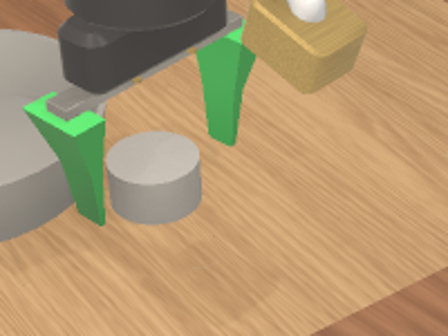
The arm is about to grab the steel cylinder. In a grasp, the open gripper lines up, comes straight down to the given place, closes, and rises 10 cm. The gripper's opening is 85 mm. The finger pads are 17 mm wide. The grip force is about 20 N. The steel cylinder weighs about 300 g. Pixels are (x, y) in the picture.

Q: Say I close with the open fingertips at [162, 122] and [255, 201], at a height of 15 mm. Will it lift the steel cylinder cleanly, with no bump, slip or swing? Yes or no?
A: No
